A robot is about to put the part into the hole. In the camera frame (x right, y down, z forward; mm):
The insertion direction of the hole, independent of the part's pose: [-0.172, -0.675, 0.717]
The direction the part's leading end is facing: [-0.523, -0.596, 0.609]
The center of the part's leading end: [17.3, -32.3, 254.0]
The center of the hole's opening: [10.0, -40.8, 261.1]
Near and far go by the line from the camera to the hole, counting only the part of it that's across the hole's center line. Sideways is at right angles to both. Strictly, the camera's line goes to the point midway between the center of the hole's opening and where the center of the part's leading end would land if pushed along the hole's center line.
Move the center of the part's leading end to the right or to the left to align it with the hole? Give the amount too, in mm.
4.6 mm left
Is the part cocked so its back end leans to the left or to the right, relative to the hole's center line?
right
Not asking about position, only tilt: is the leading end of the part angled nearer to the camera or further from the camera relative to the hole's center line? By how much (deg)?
8.1° nearer
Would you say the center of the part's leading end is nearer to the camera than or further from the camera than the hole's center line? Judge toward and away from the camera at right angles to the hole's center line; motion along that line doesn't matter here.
further
